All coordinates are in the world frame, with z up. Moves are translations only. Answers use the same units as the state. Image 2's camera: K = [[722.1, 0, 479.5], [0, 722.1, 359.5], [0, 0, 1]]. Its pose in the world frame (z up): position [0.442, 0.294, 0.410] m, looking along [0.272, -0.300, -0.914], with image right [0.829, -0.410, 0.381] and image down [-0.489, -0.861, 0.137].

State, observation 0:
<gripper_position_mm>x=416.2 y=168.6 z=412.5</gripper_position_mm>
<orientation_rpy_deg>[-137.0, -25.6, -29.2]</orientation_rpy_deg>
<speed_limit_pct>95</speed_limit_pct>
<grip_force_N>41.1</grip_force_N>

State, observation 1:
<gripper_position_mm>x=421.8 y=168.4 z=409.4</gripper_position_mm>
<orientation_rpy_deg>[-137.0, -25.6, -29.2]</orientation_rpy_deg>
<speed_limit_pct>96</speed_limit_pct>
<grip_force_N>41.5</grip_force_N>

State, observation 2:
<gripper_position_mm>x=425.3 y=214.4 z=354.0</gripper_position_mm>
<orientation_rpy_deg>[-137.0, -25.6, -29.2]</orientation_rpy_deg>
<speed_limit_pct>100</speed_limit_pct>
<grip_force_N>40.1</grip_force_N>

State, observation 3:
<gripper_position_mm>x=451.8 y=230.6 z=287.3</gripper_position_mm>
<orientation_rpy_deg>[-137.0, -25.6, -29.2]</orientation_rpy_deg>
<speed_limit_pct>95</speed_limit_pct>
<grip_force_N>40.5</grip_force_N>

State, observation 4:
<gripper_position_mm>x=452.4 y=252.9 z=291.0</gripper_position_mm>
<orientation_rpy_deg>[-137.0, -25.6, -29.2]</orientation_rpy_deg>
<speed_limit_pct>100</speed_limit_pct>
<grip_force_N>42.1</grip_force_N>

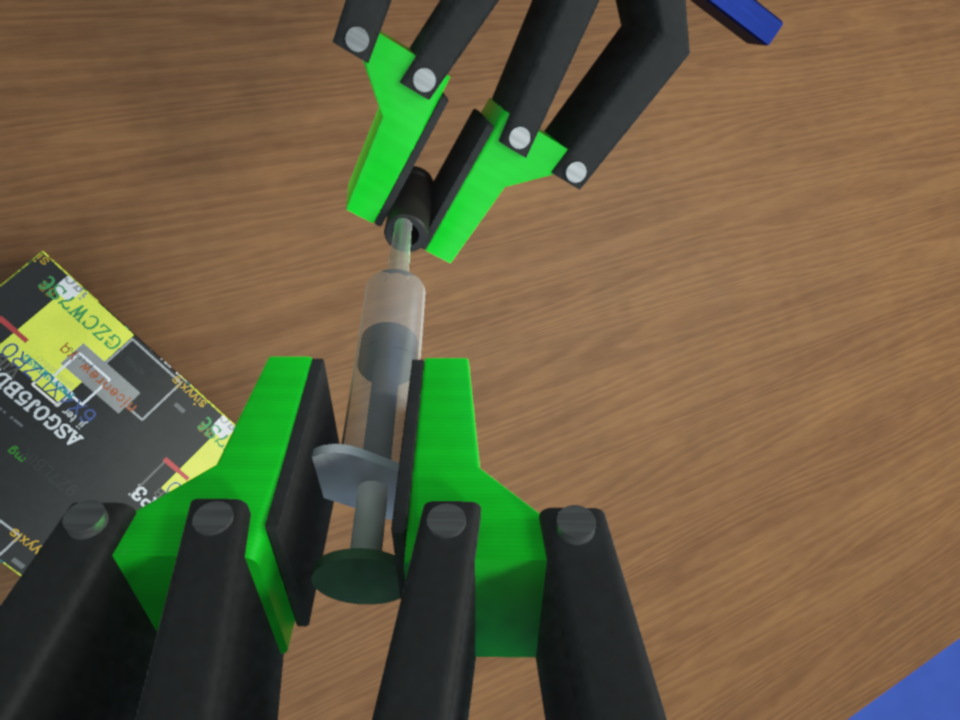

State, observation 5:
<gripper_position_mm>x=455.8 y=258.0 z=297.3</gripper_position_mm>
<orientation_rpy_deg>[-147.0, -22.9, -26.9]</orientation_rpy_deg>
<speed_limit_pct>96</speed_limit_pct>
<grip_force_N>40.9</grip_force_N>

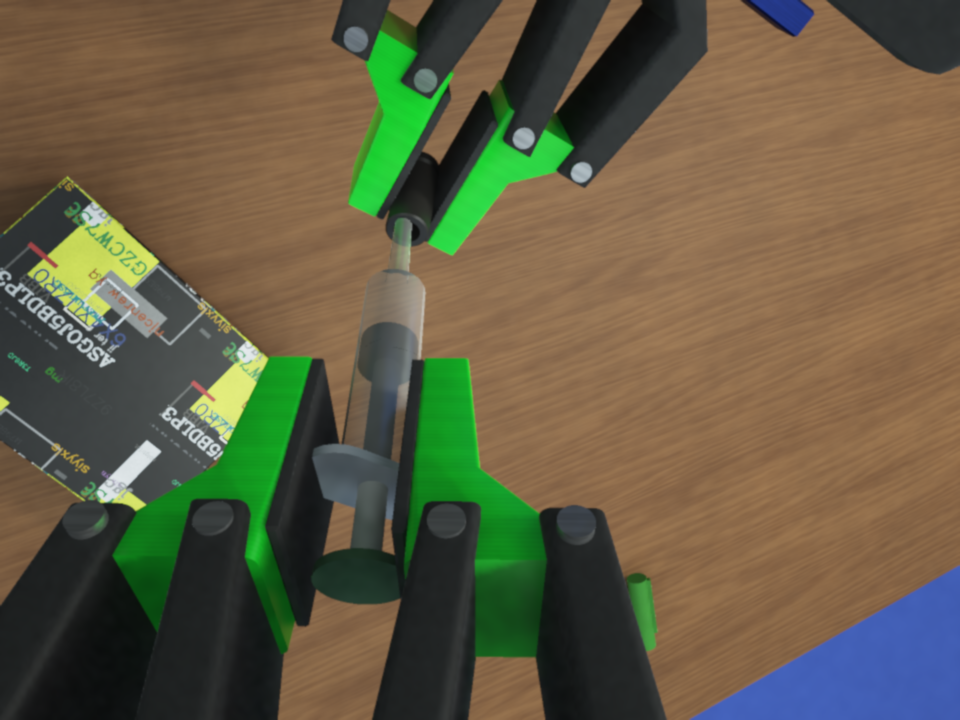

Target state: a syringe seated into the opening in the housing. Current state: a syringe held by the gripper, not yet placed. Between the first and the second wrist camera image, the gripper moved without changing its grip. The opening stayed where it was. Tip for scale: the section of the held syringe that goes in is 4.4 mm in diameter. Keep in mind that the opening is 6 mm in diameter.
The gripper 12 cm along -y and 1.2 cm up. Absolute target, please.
x=455.8 y=138.0 z=309.3
